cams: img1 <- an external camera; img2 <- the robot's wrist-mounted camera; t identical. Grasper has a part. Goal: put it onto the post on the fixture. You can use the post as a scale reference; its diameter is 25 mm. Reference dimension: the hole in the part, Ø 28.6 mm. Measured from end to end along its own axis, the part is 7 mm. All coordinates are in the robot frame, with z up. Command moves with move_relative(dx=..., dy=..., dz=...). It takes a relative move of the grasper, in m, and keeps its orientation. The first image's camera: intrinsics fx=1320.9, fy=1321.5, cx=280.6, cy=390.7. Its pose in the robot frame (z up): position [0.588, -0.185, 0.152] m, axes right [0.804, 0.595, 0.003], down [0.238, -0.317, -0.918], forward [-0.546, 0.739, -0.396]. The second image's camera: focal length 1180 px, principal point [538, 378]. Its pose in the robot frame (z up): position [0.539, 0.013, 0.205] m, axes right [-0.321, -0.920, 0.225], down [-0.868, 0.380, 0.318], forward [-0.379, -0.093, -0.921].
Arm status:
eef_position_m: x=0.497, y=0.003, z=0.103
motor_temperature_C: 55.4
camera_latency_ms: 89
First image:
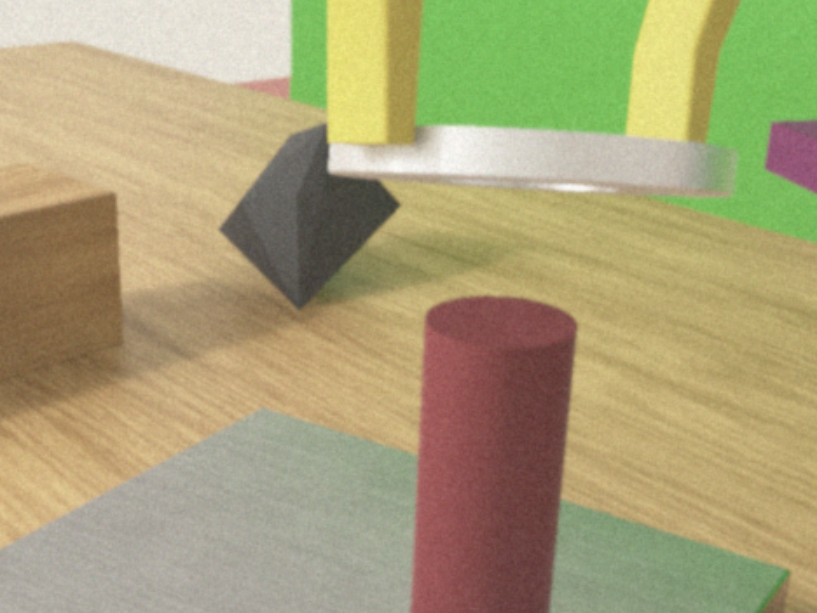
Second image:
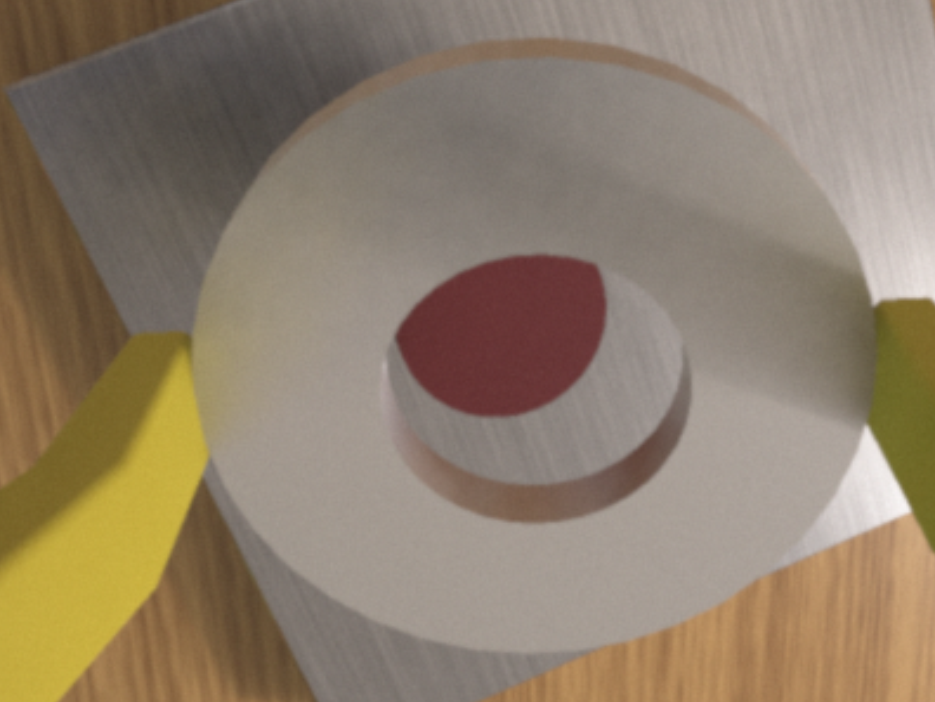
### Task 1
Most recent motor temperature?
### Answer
55.4 C

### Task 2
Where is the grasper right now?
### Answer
x=0.497, y=0.003, z=0.103

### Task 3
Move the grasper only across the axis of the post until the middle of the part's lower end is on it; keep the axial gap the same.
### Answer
move_relative(dx=-0.002, dy=-0.001, dz=0.000)
